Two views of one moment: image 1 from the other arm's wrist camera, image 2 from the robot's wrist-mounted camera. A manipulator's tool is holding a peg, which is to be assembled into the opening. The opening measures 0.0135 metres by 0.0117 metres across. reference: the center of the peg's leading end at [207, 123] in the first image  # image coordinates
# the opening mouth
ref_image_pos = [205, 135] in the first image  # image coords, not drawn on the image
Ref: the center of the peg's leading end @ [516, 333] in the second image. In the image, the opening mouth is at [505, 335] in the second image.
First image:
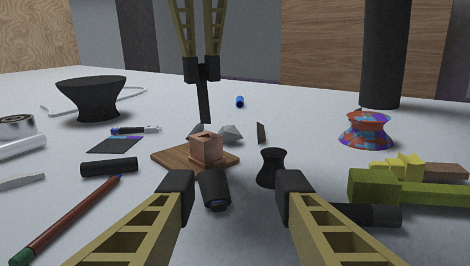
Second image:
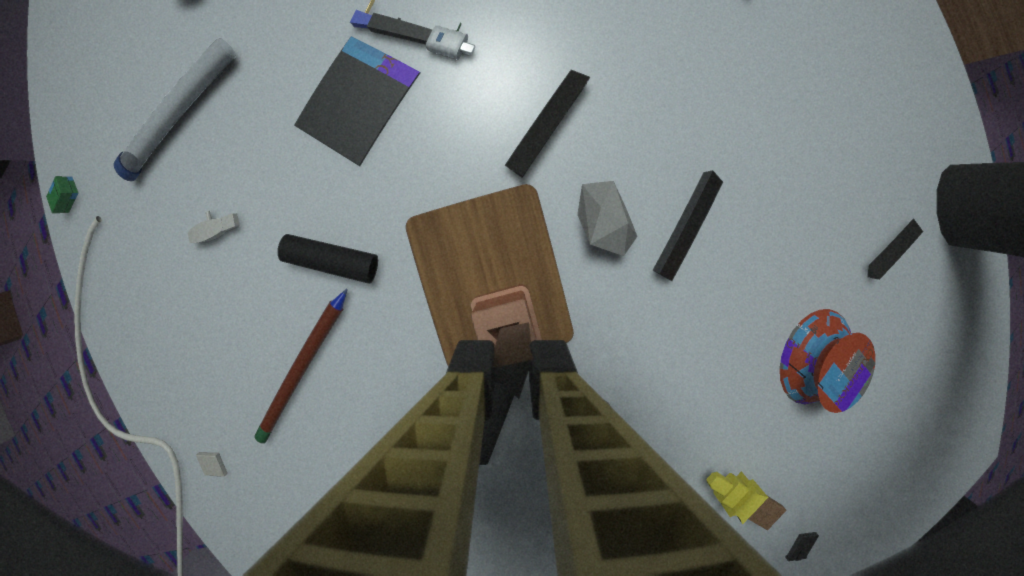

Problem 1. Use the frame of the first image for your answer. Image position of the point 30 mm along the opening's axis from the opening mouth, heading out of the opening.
[203, 104]
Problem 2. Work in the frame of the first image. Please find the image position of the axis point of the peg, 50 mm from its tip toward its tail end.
[201, 68]
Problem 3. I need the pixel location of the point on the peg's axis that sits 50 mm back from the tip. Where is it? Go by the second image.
[513, 371]
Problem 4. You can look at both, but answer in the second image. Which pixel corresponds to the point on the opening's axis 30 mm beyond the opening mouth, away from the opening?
[503, 359]
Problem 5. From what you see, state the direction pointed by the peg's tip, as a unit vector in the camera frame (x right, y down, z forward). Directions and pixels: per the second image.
[0.02, -0.09, 1.00]
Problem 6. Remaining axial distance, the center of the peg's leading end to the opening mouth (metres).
0.0107 m
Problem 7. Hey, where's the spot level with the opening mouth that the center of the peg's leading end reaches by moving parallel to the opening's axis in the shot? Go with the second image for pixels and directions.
[516, 326]
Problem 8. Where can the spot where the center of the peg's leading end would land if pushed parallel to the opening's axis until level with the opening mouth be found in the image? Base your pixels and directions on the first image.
[208, 133]
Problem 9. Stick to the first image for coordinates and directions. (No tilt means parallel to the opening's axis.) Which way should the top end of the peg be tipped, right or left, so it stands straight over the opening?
It should be tipped right.
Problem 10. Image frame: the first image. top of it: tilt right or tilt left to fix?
right
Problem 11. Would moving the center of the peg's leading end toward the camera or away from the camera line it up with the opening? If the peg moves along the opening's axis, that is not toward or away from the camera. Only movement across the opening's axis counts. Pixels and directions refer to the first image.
toward
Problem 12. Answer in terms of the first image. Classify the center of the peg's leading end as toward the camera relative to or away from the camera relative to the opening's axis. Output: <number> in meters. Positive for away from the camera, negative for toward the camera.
0.0048
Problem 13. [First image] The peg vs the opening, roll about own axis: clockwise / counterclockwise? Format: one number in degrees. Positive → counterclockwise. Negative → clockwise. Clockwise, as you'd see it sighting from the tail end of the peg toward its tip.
-3
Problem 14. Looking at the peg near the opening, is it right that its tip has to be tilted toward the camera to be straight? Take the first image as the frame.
No
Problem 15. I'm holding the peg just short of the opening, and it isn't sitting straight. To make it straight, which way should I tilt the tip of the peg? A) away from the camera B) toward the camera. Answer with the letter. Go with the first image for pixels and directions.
A
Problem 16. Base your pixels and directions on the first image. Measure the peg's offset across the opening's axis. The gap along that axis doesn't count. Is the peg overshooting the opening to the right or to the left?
right
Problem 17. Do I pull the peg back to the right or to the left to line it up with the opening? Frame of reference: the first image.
left
